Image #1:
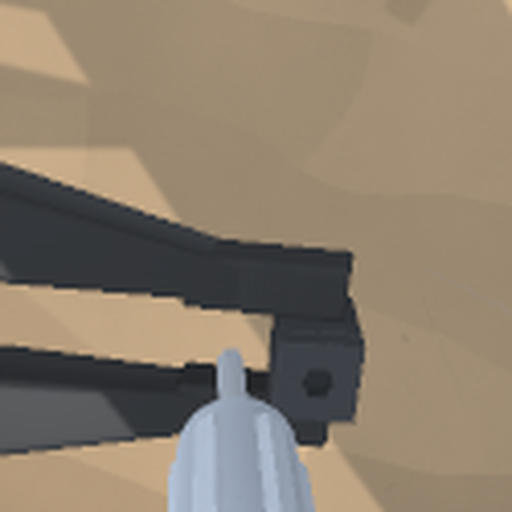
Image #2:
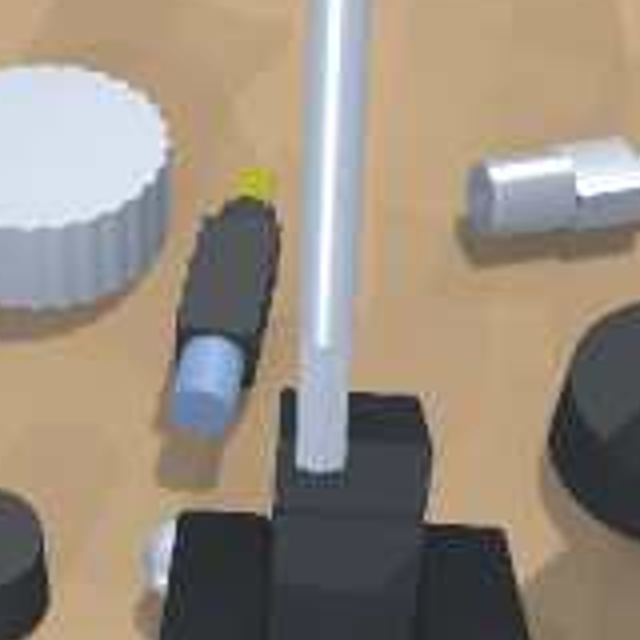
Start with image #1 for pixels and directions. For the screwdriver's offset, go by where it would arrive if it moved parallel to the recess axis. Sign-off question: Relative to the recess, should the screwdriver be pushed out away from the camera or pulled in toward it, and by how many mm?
Out away from the camera, 6.1 mm
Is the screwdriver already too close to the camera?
Yes
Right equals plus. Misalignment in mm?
-13.5 mm
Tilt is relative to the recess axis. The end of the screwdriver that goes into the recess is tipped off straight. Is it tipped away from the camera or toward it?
away
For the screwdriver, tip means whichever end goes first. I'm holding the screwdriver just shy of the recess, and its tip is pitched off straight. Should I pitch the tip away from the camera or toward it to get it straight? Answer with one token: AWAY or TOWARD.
TOWARD
